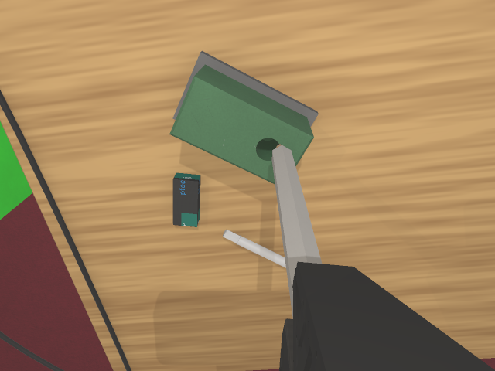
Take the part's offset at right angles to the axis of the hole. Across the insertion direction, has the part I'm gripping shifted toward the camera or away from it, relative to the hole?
It has shifted toward the camera.
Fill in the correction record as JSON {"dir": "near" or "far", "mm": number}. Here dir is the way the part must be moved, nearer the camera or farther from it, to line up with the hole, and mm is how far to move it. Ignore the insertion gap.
{"dir": "far", "mm": 4}
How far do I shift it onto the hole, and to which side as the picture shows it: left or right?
5 mm to the left
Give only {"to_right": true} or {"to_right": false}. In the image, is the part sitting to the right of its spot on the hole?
{"to_right": true}
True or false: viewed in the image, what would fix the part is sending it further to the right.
False
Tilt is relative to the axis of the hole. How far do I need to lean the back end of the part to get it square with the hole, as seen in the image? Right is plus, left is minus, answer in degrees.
-2°
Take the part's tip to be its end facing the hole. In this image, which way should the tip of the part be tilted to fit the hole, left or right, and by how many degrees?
Right, 2 degrees
